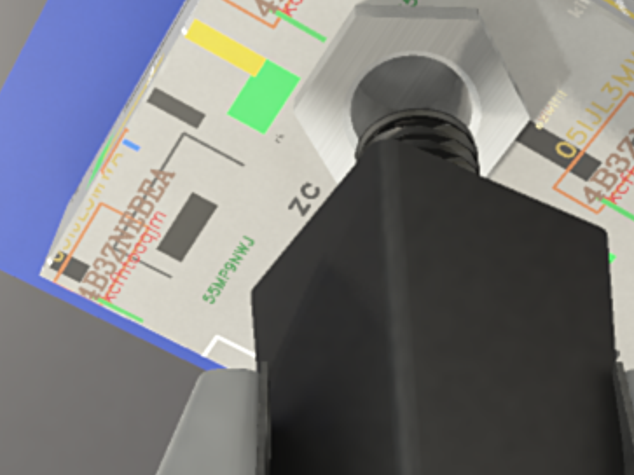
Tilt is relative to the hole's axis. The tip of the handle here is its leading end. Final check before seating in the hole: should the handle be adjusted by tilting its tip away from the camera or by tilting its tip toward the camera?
It should be adjusted by tilting its tip 17° away from the camera.

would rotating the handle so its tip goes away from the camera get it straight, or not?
yes

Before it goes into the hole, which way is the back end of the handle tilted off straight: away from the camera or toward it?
The back end is tilted 17° away from the camera.

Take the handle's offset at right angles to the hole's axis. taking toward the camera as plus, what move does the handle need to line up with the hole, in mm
-2 mm

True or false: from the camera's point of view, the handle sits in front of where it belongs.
True

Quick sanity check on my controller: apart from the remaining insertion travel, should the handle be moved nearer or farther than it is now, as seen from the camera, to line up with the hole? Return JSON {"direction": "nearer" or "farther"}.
{"direction": "farther"}
